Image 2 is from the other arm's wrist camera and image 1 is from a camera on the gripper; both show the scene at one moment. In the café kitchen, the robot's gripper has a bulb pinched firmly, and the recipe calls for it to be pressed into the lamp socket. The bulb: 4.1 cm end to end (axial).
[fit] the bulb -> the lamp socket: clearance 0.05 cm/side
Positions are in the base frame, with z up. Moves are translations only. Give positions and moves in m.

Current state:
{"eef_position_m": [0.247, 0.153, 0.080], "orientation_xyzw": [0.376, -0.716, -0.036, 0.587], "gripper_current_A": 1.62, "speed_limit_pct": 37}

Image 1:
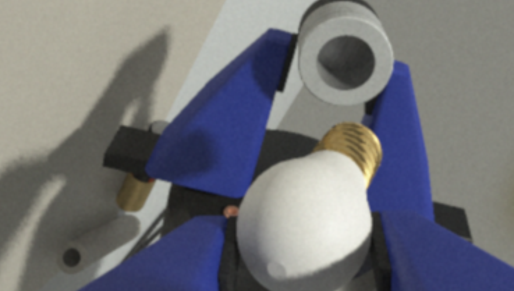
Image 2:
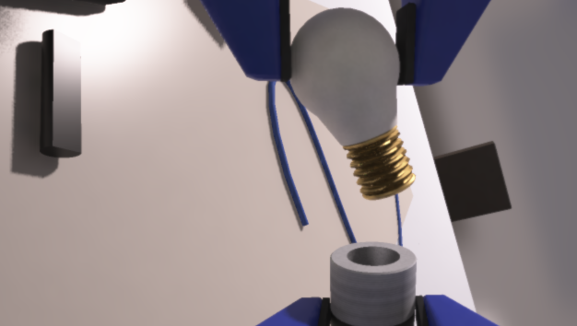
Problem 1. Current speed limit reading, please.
37%
